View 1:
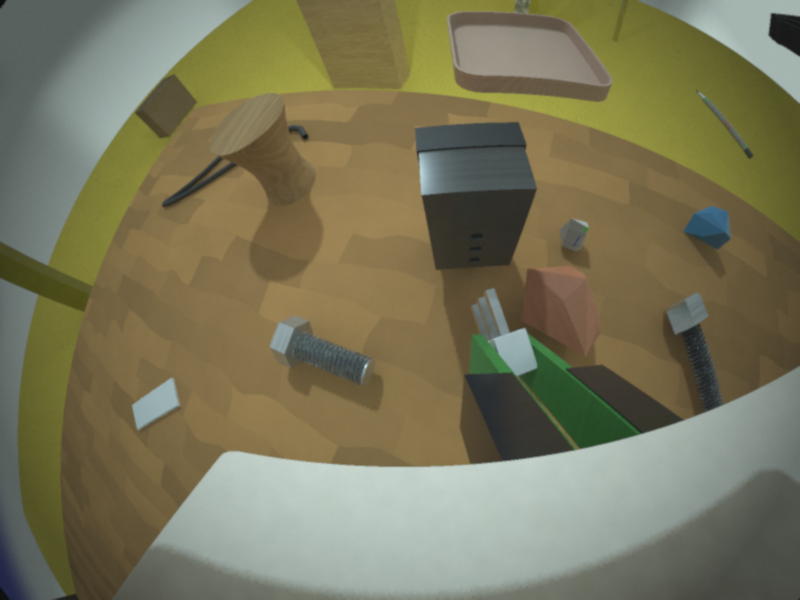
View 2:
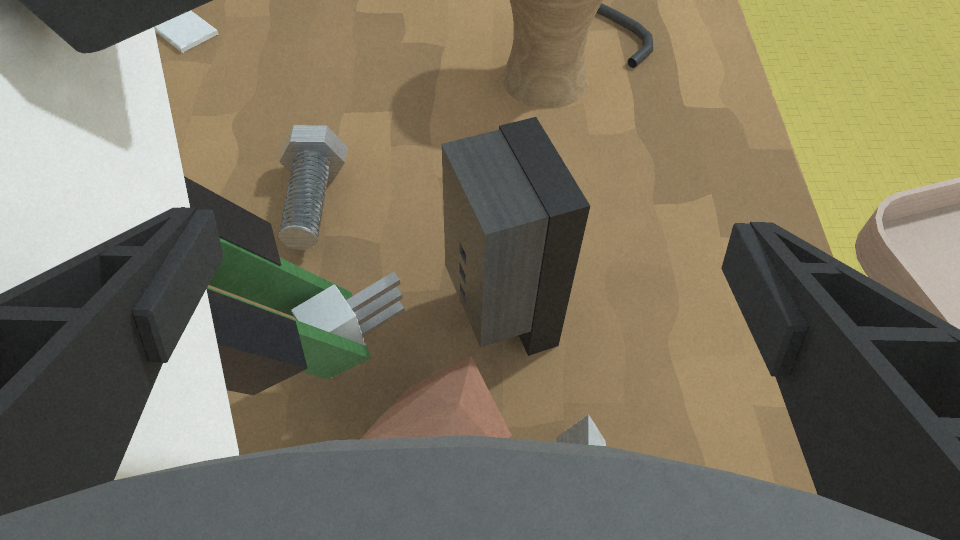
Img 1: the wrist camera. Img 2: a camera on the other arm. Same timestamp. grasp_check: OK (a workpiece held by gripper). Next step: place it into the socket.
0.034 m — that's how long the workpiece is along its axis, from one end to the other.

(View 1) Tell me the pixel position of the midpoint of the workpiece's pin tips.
(481, 298)
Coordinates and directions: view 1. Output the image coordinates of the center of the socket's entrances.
(476, 249)
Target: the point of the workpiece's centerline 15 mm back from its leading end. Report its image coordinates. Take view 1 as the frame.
(492, 331)
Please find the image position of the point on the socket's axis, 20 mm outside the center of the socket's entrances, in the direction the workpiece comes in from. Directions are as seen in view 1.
(480, 291)
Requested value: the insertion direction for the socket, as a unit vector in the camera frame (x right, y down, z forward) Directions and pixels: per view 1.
[-0.02, -0.95, 0.30]
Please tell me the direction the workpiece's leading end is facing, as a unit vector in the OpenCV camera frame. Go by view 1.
[-0.28, -0.93, 0.24]
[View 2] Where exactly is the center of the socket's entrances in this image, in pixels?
(462, 274)
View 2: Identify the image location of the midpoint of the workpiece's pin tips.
(399, 292)
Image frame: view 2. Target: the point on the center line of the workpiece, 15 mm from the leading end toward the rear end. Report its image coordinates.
(361, 315)
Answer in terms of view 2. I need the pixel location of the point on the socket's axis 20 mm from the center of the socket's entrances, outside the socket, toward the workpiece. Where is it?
(407, 290)
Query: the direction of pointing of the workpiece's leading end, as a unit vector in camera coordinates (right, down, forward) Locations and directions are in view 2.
[0.81, -0.51, 0.28]
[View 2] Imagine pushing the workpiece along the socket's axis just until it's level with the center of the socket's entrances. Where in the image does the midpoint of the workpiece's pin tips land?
(462, 274)
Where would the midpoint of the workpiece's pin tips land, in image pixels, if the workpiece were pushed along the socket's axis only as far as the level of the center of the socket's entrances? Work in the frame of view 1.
(476, 249)
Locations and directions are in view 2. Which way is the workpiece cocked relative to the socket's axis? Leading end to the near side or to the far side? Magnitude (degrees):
Far side, 4°
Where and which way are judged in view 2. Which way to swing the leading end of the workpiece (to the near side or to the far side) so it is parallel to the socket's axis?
Near side
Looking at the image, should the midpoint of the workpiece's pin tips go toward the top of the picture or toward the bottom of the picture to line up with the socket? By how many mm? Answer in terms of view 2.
0.0 mm
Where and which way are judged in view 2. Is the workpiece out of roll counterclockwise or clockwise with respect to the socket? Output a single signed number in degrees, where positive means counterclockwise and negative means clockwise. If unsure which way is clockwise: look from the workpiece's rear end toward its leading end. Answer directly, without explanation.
-9
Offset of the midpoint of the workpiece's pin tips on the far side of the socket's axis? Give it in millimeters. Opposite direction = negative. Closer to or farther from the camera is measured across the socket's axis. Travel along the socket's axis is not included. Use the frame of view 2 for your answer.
0.0
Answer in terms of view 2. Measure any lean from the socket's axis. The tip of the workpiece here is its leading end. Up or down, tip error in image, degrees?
Up 15°
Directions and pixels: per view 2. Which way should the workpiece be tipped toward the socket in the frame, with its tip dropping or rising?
dropping
